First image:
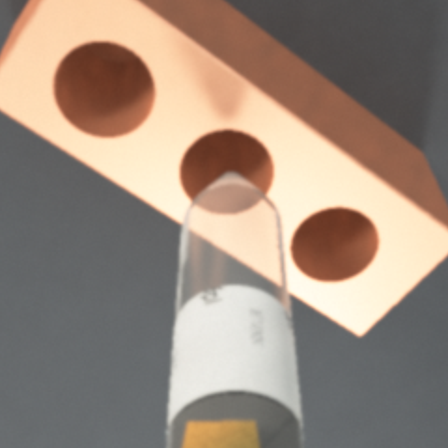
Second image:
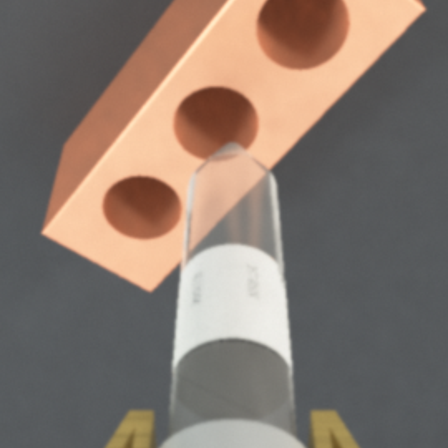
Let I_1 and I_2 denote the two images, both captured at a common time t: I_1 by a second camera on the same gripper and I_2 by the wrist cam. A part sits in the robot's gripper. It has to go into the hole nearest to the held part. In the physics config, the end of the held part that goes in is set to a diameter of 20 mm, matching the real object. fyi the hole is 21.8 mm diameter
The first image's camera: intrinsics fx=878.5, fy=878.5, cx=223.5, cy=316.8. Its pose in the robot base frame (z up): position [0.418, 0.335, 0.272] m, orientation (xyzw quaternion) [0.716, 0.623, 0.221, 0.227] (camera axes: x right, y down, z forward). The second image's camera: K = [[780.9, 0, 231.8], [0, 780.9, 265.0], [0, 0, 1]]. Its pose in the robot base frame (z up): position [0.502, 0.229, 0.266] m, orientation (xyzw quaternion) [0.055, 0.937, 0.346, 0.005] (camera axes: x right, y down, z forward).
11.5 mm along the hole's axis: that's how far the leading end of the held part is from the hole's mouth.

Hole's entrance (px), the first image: [226, 173]
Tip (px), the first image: [231, 182]
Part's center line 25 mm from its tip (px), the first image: [232, 248]
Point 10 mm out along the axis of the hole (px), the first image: [228, 194]
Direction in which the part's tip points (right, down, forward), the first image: [0.00, -0.62, 0.78]
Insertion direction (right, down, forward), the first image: [-0.03, -0.60, 0.80]
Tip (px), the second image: [232, 151]
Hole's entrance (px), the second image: [216, 125]
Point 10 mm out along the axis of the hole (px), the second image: [216, 146]
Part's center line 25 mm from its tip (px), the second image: [232, 210]
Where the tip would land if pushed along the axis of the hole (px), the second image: [231, 127]
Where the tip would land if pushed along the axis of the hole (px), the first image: [229, 158]

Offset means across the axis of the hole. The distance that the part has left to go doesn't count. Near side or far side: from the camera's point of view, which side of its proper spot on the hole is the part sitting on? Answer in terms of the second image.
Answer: Far side

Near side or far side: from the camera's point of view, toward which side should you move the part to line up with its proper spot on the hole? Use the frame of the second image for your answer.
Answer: Near side

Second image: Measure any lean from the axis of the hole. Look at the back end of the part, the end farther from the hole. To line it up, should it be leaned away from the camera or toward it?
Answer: Away

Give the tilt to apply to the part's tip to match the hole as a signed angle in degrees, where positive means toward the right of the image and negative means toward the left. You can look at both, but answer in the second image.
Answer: -2°
